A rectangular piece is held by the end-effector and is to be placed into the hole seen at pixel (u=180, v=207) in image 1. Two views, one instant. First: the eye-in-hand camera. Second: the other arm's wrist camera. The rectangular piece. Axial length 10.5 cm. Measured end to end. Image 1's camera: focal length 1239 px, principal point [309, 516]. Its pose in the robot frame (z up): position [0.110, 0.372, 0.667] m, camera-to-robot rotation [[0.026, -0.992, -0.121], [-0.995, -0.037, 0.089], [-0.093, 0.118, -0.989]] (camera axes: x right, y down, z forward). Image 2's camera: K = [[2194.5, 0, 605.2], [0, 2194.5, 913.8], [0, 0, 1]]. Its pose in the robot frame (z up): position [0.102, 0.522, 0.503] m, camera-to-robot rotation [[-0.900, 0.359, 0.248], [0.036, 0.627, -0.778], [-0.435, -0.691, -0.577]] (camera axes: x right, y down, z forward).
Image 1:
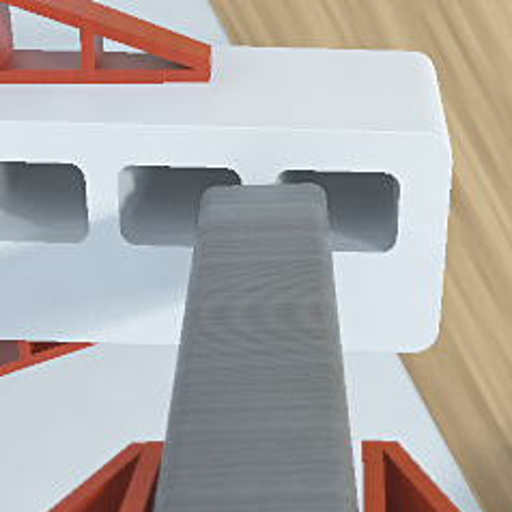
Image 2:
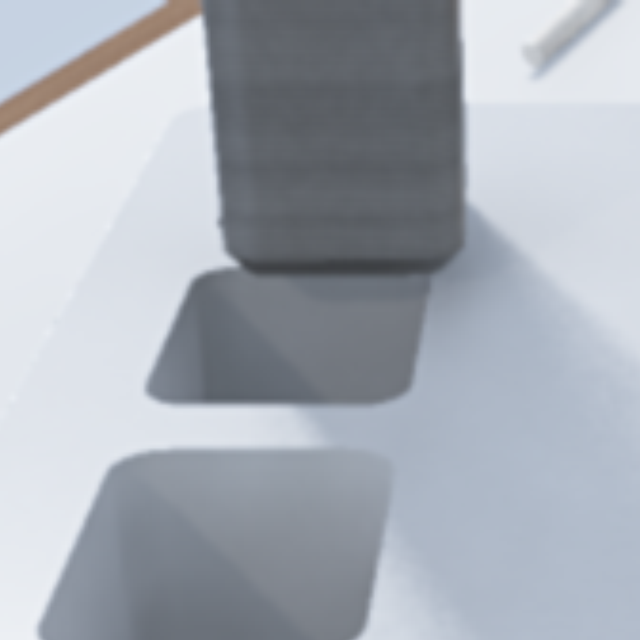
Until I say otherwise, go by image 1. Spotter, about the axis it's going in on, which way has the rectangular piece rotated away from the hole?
Counterclockwise

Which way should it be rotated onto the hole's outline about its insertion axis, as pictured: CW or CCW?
CW

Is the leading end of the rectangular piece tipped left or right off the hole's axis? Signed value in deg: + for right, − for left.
-3

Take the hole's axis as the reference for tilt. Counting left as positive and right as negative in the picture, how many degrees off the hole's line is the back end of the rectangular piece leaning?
-3°

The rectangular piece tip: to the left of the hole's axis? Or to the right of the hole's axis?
right

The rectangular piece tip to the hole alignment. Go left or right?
left
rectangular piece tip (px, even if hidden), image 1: [264, 222]
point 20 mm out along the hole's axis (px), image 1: [163, 251]
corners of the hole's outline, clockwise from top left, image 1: [115, 164], [242, 168], [243, 248], [120, 244]
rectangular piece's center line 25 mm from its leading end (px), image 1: [263, 281]
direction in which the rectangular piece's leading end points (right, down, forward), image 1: [-0.02, -0.54, 0.84]
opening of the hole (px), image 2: [295, 331]
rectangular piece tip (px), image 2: [353, 232]
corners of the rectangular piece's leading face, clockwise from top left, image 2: [272, 194], [449, 192], [443, 274], [244, 276]
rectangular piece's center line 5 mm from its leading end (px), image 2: [347, 142]
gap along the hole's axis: 0.7 mm
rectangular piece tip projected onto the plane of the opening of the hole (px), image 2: [353, 244]
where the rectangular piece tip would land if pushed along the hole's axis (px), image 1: [265, 220]

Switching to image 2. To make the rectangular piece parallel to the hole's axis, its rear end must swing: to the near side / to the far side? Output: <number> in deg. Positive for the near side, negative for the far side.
3

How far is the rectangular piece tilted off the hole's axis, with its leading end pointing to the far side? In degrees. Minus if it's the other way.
-3

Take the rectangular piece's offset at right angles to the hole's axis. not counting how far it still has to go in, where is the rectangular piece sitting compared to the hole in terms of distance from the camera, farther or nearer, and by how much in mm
farther, 13.4 mm

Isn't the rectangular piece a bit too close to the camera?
No
